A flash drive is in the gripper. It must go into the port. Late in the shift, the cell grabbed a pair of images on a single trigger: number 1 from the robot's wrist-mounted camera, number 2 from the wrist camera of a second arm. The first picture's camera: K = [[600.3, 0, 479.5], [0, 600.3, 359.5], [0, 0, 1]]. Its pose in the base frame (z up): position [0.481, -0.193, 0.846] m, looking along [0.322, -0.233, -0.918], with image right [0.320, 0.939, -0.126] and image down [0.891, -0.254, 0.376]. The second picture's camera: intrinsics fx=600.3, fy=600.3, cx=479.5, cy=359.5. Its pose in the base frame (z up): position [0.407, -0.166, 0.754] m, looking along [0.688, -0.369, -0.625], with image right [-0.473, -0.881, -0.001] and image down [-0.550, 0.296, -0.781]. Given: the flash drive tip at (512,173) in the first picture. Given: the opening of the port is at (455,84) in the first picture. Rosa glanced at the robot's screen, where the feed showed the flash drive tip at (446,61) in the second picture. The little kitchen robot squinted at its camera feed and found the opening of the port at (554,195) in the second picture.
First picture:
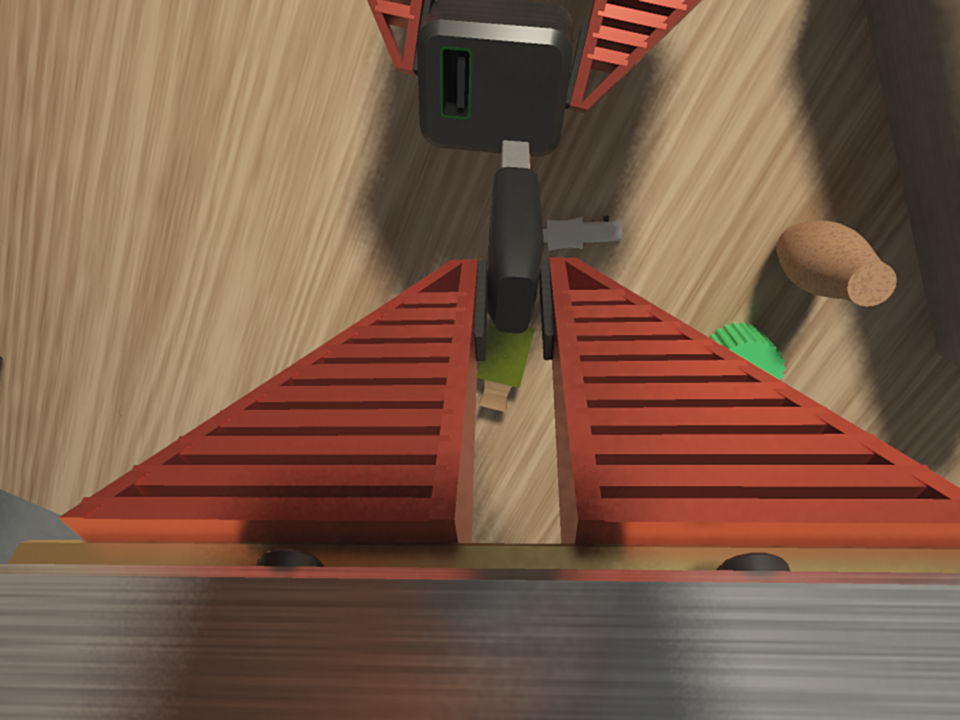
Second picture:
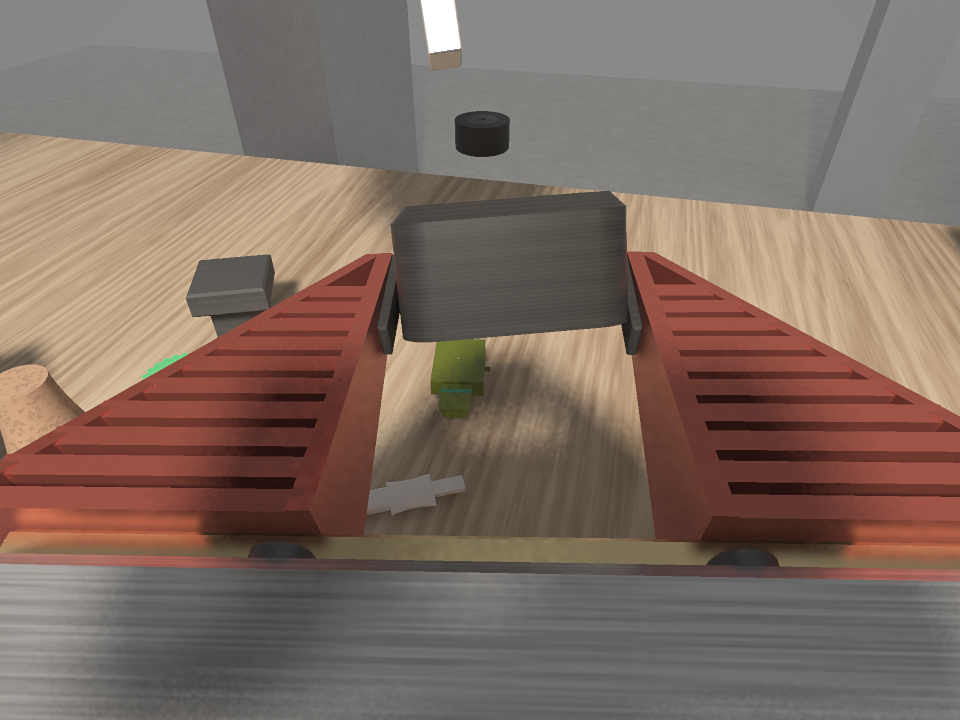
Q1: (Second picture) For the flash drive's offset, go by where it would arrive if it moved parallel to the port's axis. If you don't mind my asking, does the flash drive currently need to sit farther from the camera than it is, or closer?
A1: closer

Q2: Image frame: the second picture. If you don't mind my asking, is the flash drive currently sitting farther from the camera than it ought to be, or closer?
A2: farther

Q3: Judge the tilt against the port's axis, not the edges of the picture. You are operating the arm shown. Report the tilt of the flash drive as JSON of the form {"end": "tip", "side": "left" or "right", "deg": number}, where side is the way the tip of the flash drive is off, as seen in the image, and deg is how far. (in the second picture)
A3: {"end": "tip", "side": "right", "deg": 4}

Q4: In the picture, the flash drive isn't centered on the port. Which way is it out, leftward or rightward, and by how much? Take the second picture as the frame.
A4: Leftward, 13.4 mm

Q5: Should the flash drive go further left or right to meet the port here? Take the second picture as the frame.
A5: right

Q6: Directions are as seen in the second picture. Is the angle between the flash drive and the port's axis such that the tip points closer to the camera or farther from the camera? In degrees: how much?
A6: 3° farther

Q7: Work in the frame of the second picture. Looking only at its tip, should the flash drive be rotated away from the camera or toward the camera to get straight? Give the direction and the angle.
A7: Toward the camera, 3°

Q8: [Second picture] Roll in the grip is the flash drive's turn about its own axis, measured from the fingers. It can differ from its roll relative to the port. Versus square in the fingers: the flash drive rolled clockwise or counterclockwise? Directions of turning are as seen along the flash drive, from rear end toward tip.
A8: Clockwise

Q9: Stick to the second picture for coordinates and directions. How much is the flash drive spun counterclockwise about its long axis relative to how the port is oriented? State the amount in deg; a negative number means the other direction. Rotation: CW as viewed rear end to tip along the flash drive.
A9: -1

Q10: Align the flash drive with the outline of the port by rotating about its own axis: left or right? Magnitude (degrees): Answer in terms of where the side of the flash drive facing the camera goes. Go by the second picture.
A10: 1° right
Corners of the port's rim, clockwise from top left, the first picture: (442,48), (469,50), (468,117), (442,115)
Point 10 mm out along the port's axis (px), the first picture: (448,107)
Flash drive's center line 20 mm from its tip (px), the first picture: (513,235)
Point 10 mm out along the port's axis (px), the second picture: (550,115)
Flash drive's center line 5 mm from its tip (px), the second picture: (439,20)
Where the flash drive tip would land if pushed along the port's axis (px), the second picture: (457,203)
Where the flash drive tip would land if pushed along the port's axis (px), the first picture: (518,124)

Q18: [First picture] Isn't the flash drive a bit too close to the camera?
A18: No

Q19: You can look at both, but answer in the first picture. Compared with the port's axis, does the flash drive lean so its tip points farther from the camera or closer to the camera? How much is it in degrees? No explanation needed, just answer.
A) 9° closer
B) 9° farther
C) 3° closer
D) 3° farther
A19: D

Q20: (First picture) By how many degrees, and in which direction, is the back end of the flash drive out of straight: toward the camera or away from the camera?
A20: 3°, toward the camera
